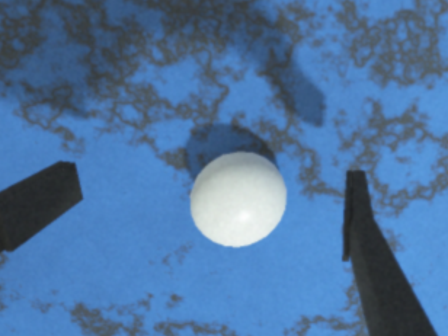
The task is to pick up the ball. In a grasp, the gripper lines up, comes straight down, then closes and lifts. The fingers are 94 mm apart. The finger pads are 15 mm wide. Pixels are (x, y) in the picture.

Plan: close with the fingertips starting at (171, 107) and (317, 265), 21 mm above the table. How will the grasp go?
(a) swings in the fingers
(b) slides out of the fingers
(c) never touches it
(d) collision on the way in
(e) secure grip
e
